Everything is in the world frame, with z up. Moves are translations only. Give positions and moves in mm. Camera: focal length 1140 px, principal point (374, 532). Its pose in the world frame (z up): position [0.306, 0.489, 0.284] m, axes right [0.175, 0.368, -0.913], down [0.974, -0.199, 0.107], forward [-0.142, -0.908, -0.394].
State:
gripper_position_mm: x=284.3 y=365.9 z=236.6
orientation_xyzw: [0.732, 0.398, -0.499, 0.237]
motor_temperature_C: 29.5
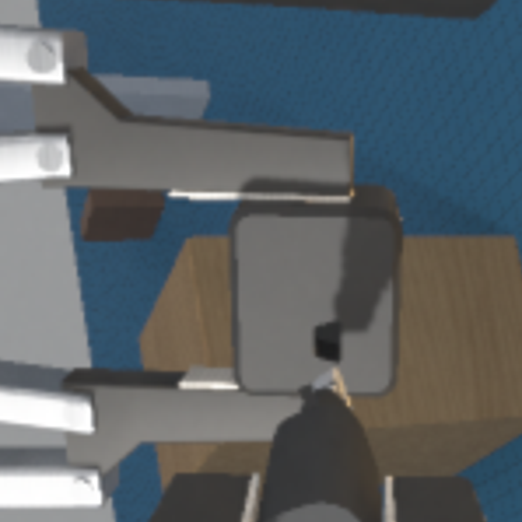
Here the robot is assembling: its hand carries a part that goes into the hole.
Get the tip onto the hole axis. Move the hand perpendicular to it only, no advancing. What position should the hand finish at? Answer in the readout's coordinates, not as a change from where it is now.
x=280.9 y=367.8 z=237.7

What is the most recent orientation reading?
[0.732, 0.398, -0.499, 0.237]

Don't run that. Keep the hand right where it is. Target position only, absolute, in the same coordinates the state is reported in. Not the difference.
x=284.3 y=365.9 z=236.6
